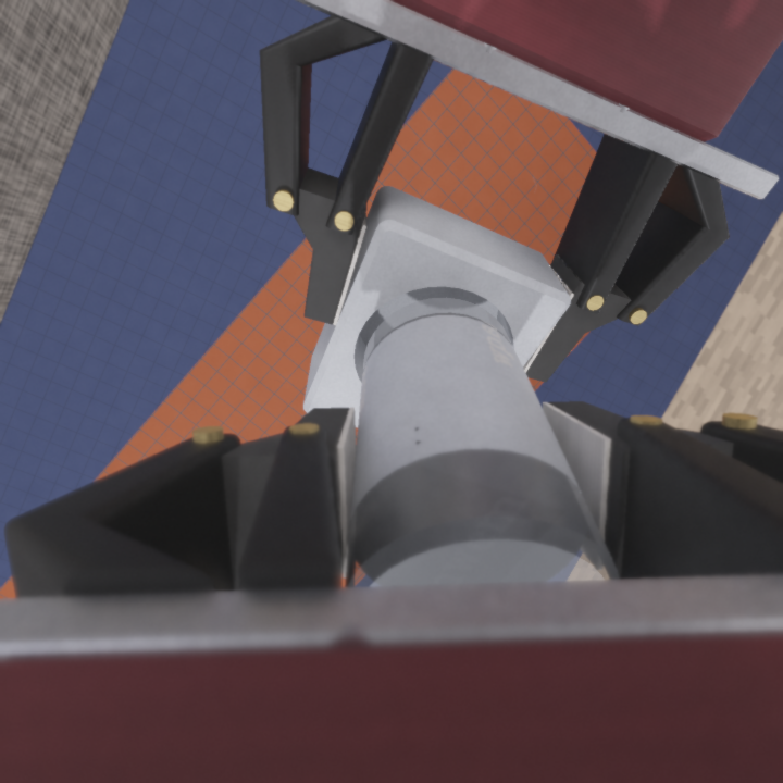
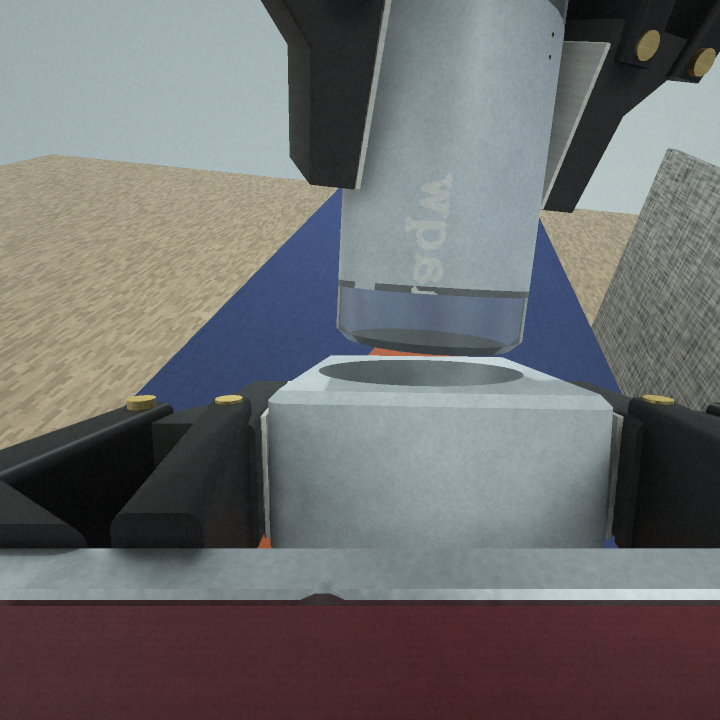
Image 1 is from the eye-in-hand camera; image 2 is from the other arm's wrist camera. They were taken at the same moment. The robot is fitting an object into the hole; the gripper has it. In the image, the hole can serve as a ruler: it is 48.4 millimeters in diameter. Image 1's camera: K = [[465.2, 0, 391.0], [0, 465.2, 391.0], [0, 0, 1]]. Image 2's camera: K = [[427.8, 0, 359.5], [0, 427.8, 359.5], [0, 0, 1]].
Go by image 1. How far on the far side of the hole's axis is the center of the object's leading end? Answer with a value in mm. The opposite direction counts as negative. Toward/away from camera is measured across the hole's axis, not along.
-4

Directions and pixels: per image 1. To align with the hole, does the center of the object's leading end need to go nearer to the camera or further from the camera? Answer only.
further

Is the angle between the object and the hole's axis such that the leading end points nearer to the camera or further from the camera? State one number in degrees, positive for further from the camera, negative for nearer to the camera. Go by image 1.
6

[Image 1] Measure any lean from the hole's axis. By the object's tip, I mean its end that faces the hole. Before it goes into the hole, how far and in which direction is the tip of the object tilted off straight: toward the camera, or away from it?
6° away from the camera

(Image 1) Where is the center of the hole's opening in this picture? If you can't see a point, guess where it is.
[433, 358]

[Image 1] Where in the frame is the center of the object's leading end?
[437, 363]

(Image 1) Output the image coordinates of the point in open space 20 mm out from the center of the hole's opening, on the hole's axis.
[440, 402]

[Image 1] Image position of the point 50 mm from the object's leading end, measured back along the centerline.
[459, 493]

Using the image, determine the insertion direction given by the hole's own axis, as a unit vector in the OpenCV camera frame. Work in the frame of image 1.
[-0.03, -0.65, 0.76]

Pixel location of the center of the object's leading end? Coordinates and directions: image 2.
[425, 339]

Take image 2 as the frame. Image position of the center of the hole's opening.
[418, 370]

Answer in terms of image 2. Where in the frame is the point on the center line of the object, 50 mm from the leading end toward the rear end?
[446, 105]

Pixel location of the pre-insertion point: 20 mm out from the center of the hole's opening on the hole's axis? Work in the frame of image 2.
[419, 287]

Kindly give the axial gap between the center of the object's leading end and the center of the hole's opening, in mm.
8 mm

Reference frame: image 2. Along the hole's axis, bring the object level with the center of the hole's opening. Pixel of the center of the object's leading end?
[425, 371]

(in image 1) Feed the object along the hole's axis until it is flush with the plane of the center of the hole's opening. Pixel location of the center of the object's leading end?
[434, 348]
